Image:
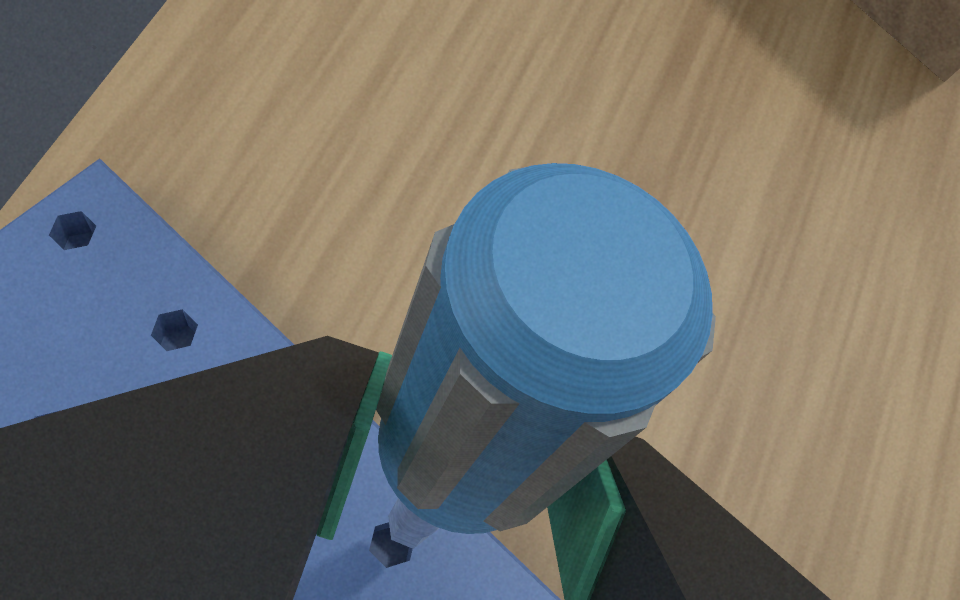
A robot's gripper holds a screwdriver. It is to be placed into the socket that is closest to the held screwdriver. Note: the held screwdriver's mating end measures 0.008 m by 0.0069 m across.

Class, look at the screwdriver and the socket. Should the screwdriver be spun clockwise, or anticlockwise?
clockwise
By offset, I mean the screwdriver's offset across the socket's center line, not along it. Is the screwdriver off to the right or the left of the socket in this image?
The right
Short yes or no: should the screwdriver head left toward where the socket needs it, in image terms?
Yes
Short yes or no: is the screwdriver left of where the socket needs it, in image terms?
No
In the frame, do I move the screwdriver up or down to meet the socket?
down
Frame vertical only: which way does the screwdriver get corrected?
Toward the bottom
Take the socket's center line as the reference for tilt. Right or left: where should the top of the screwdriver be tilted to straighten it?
left
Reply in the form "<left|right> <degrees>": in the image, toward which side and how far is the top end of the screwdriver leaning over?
right 2.3
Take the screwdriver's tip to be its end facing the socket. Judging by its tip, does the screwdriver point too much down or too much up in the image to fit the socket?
down
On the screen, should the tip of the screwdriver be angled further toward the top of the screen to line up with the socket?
Yes
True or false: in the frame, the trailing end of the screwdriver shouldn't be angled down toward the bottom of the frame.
False
